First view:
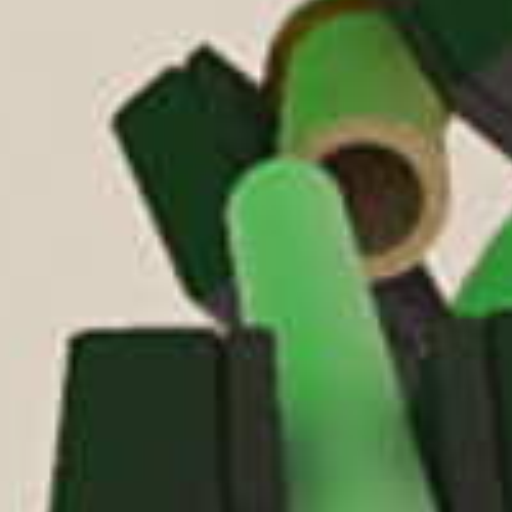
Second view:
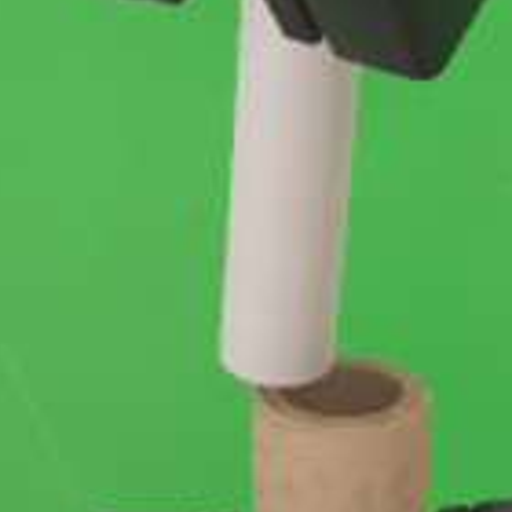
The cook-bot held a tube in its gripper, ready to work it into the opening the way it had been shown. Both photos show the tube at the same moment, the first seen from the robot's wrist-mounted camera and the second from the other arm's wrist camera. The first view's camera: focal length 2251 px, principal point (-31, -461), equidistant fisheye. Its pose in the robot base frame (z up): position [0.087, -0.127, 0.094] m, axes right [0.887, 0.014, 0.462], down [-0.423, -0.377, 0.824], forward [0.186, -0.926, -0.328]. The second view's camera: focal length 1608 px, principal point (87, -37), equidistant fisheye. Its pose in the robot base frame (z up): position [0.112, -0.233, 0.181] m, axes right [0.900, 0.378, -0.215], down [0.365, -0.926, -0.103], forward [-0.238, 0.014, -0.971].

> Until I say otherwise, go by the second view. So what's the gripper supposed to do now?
Swing the tube's back end 4 degrees left and 5 degrees away from the camera, pivoting on its tip. Move the tube 3.6 mm right and 2.1 mm toward the camera. Then guide it straight in.
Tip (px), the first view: (285, 212)
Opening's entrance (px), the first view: (362, 200)
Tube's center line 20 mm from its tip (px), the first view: (321, 369)
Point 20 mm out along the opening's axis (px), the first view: (364, 341)
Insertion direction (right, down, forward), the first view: [0.16, -0.04, 0.99]
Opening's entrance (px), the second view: (341, 389)
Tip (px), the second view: (276, 357)
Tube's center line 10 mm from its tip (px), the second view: (289, 193)
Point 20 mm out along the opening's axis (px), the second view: (345, 29)
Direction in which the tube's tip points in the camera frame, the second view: [-0.02, 0.96, 0.28]
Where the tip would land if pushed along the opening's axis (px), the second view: (276, 372)
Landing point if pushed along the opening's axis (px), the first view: (285, 206)
